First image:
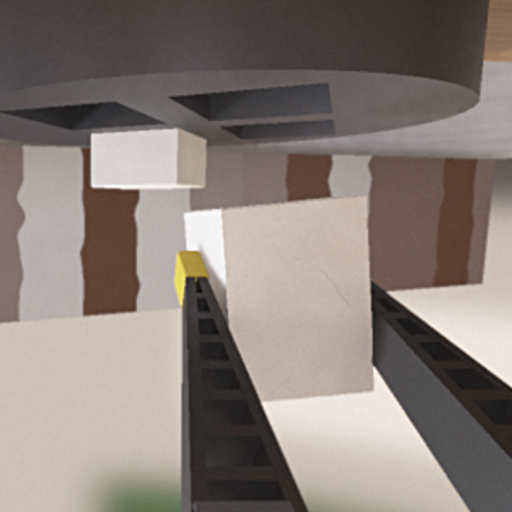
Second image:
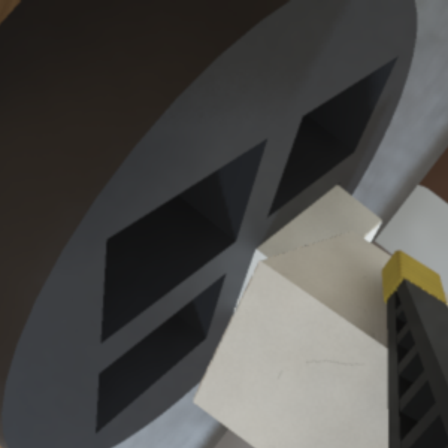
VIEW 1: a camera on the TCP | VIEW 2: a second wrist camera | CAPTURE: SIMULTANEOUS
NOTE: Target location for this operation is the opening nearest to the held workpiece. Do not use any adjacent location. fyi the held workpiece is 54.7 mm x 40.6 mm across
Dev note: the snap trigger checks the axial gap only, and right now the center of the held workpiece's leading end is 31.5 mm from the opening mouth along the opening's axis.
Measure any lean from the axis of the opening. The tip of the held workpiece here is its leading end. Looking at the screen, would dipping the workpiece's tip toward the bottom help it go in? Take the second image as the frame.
No
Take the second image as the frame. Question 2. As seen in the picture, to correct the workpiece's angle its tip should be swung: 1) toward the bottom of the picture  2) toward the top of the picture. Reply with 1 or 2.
2
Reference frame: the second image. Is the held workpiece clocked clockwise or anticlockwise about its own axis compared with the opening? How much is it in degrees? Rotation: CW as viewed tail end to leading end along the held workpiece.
Clockwise, 25.4°
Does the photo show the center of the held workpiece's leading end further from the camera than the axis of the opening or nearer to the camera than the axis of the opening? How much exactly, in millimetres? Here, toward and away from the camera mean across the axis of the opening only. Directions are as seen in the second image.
Nearer, 1.6 mm
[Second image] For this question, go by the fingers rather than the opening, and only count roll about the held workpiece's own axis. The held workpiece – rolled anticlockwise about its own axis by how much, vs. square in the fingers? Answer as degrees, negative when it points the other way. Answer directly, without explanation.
0.1
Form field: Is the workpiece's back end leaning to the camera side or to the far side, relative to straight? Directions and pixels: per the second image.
The back end leans 4.5° to the camera side.
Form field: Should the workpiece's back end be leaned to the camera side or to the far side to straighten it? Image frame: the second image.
The back end should be leaned 4.5° to the far side.
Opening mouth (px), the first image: (257, 105)
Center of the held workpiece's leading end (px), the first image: (261, 204)
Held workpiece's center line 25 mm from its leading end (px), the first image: (266, 279)
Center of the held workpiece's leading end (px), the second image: (278, 307)
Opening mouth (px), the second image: (184, 240)
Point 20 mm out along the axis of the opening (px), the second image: (241, 286)
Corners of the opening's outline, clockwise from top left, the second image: (106, 239), (268, 137), (236, 241), (100, 344)
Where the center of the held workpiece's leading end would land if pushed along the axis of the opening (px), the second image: (187, 233)
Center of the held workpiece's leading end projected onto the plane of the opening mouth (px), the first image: (265, 105)
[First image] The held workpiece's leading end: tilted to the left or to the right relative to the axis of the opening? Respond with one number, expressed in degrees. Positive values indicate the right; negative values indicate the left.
-5.8
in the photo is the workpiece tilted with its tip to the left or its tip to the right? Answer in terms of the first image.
left
